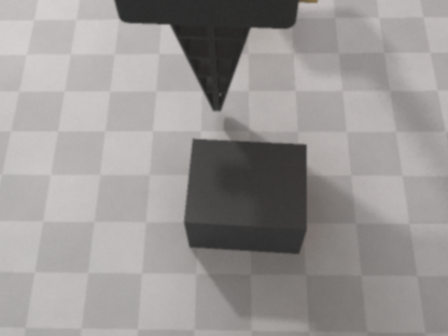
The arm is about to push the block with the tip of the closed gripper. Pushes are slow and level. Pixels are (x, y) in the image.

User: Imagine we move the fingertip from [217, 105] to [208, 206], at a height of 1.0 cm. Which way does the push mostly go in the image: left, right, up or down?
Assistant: down

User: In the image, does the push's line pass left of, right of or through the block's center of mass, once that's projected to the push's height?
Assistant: Left of it

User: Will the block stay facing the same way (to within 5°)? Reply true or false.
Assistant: false
